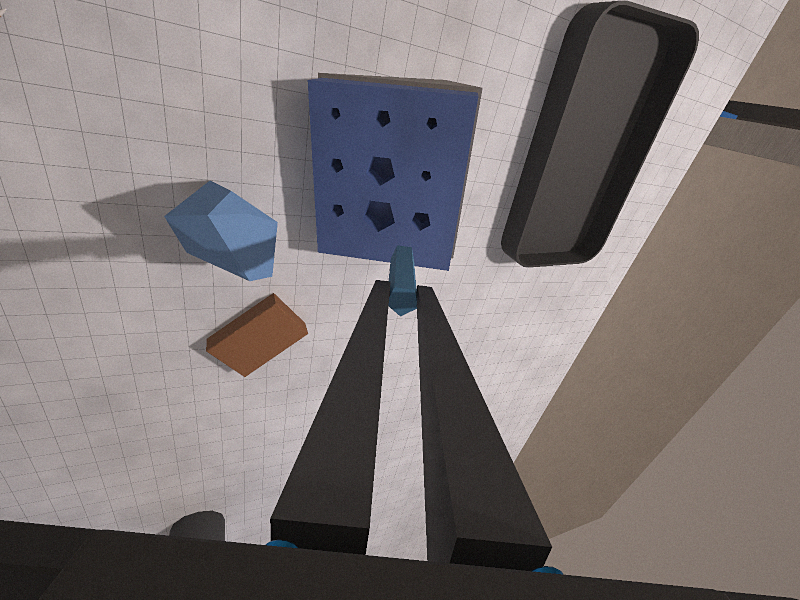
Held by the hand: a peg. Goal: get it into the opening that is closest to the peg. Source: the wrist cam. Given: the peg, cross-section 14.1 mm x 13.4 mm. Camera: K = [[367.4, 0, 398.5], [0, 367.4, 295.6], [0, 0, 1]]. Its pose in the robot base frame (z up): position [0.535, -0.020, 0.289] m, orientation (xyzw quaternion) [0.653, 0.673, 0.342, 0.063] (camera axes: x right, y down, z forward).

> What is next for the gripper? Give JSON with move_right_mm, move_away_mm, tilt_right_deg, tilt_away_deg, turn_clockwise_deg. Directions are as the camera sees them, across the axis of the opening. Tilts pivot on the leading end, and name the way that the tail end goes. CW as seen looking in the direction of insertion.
{"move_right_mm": 4.5, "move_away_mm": -1.7, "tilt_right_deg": -5, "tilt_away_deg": 12, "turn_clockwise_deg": -3}
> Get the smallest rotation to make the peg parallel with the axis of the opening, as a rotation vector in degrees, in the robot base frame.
[7, 10, 5]
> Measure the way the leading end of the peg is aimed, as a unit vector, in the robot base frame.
[0.16, 0.39, -0.91]
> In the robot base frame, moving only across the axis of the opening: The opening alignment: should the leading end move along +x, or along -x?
-x
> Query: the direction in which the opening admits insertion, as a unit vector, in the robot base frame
[-0.04, 0.50, -0.86]
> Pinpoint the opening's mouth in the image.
[421, 221]
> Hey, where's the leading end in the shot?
[403, 255]
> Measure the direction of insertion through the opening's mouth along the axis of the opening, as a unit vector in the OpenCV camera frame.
[0.16, -0.54, 0.82]
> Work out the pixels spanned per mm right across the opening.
1.4
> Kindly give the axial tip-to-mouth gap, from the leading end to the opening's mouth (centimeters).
5.50 cm
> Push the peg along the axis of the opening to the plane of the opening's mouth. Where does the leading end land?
[414, 221]
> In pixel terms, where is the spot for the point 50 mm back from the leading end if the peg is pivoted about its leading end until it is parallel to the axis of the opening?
[387, 302]
